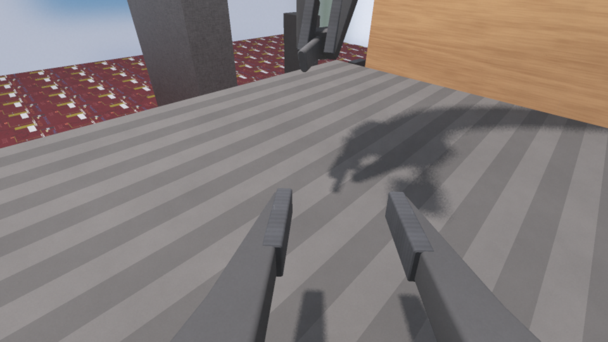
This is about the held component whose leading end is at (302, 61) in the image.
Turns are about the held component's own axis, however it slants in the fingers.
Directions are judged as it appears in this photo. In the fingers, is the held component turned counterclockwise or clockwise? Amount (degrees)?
counterclockwise, 10 degrees

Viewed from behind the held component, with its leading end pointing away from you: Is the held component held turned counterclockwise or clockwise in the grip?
clockwise

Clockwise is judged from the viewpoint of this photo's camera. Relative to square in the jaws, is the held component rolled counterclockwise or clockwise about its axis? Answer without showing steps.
counterclockwise
